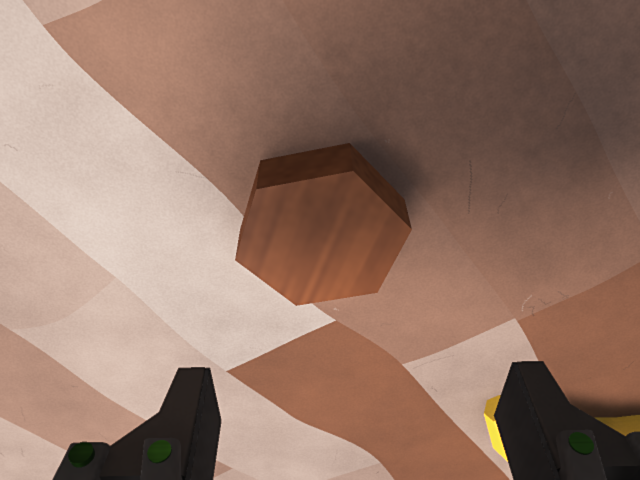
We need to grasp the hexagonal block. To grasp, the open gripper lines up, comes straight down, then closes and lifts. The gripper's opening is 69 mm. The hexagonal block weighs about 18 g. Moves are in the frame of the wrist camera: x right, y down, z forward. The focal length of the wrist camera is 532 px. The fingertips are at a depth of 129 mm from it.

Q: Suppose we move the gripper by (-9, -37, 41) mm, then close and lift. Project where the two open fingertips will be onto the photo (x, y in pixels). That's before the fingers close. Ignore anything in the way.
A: (213, 241) and (430, 237)

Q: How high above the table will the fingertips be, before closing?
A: 8 mm

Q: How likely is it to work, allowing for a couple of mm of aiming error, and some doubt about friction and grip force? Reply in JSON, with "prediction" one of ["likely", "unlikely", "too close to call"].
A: {"prediction": "likely"}

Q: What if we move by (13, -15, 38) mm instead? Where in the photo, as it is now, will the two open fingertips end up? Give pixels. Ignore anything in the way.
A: (281, 310) and (501, 306)

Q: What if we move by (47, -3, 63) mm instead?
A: (380, 335) and (572, 332)
